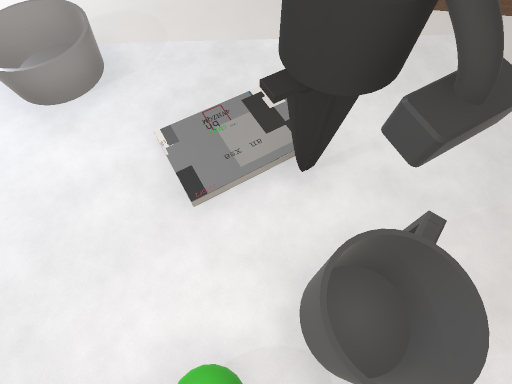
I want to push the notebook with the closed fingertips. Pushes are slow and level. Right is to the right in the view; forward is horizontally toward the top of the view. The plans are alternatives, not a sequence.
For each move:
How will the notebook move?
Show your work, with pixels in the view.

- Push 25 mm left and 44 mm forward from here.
Center of mass: (236, 138)
Path: (306, 167) to (277, 130)
Looking along the push, its line passes 40 mm right of the center of mass.
Pushing on the right turns it counterclockwise.
Answer: It slides, and turns counterclockwise by about 20° (seen from above).

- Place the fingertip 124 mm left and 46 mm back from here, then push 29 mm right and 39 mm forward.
Center of mass: (236, 138)
Path: (166, 213) to (203, 173)
The line of the push goes through the center of mass.
That leaves almost no lever to turn it.
Answer: It slides along with almost no turn.
